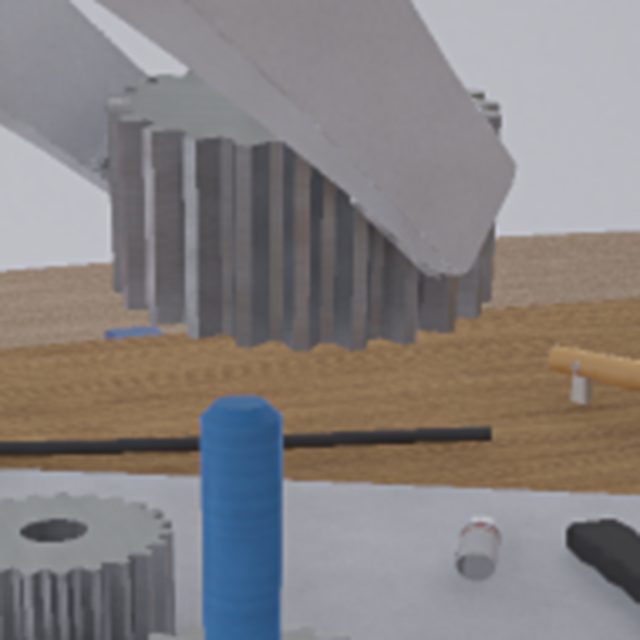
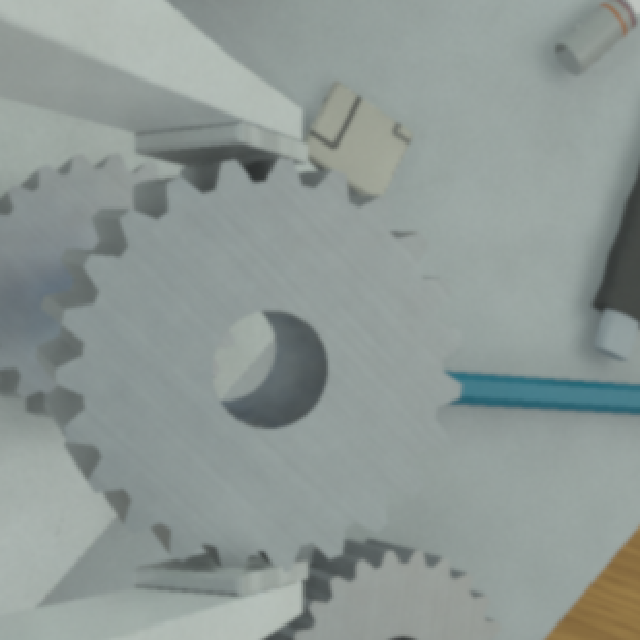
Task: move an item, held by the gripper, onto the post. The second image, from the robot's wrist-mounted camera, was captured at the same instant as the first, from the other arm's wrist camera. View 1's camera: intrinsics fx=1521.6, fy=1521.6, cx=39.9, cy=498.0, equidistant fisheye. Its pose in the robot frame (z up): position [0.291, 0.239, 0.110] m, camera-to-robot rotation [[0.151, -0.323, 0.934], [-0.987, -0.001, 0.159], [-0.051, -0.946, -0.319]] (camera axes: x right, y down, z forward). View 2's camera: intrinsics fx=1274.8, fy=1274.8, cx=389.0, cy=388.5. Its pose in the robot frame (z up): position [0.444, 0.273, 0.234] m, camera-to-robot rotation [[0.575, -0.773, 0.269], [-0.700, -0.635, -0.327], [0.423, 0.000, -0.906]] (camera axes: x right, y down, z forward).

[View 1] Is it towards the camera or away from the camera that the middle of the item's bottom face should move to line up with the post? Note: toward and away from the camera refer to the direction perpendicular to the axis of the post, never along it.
away

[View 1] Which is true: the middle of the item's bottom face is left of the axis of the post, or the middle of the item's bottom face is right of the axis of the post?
right

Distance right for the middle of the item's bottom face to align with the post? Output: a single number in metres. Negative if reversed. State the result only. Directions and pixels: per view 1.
-0.0082

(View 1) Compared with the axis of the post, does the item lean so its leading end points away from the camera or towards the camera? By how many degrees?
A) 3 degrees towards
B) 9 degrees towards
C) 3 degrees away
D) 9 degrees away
D

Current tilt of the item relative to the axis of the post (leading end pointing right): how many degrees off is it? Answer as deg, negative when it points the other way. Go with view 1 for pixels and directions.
-1
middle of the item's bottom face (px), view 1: [302, 280]
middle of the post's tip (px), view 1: [240, 402]
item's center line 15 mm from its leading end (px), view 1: [303, 165]
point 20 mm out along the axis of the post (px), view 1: [237, 254]
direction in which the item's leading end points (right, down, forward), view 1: [0.05, 0.89, 0.46]
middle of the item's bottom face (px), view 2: [224, 348]
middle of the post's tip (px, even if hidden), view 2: [178, 270]
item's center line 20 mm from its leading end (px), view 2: [263, 366]
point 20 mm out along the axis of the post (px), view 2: [221, 257]
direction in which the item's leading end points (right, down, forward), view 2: [-0.35, -0.13, 0.93]
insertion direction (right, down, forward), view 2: [-0.42, 0.00, 0.91]
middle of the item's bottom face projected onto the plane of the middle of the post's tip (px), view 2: [186, 352]
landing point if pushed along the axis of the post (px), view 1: [303, 419]
